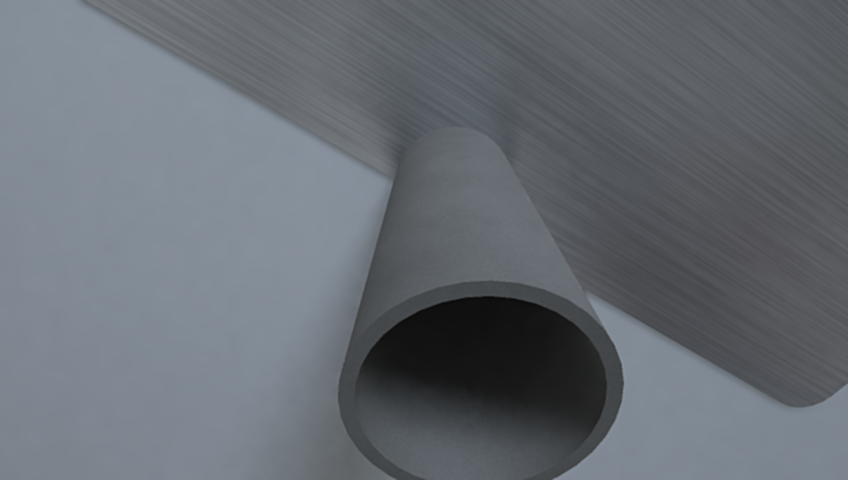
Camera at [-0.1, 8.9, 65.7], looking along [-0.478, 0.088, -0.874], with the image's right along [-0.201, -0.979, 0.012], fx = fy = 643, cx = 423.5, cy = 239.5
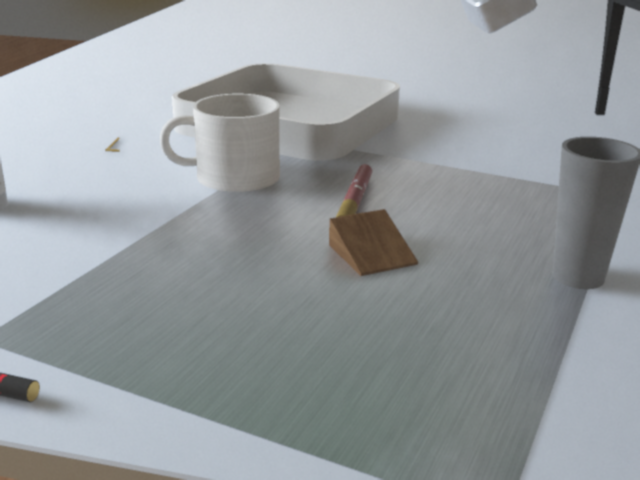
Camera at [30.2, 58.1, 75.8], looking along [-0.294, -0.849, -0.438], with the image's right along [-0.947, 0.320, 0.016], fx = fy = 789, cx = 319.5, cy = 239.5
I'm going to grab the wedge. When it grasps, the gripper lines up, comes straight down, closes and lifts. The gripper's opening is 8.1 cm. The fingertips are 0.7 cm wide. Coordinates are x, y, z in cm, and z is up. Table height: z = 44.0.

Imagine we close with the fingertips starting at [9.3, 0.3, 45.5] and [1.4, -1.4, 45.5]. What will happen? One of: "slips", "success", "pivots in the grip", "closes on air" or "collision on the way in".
success
